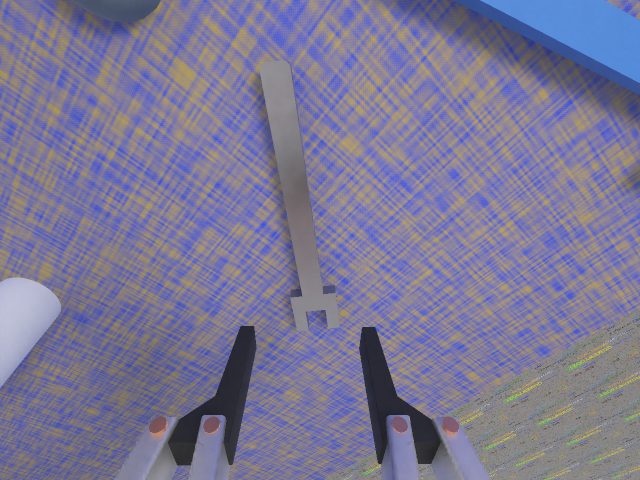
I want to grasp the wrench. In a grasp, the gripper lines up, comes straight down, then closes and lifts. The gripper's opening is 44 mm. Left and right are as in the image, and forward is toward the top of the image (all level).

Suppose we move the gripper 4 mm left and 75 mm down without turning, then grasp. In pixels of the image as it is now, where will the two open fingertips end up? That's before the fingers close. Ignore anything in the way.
(268, 244) and (337, 246)

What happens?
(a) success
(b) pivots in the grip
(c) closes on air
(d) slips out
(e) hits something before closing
c
